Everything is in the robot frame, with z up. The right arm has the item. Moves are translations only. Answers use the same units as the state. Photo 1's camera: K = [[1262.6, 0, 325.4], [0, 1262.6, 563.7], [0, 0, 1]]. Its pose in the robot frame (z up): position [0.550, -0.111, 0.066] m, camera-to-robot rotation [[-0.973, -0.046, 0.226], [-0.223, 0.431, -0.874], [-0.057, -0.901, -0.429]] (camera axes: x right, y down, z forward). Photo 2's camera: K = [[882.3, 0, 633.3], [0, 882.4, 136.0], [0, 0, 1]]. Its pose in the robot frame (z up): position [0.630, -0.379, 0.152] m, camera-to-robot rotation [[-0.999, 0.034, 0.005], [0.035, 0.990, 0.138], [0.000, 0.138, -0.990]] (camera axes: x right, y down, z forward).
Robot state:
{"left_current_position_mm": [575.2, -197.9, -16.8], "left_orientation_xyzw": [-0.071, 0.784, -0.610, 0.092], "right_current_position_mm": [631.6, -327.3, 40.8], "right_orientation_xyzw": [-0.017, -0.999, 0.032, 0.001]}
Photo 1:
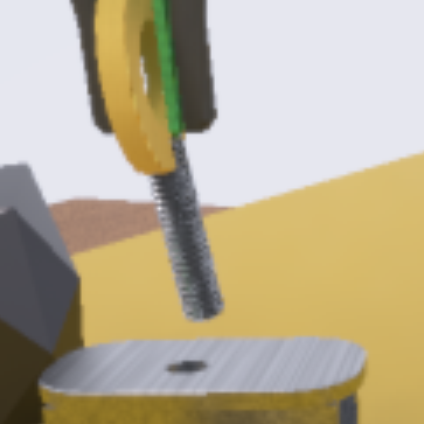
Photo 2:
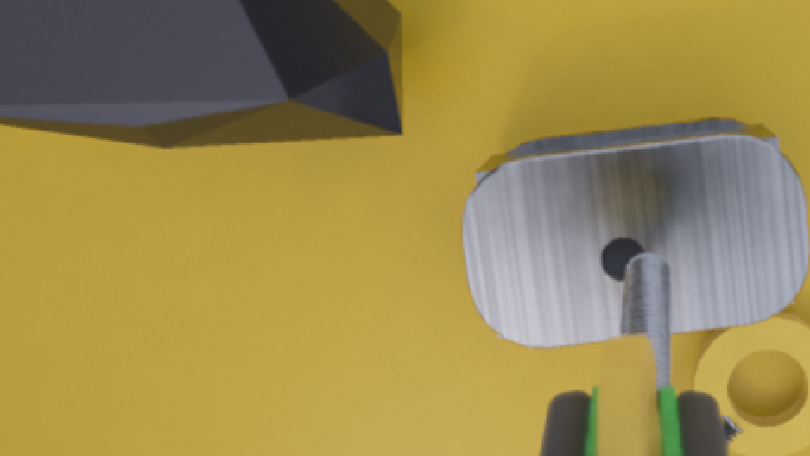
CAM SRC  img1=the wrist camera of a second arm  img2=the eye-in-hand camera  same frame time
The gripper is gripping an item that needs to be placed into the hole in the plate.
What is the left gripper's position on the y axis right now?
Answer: -197.9 mm
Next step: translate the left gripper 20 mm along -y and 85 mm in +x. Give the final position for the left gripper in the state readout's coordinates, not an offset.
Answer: [660.2, -217.9, -16.8]
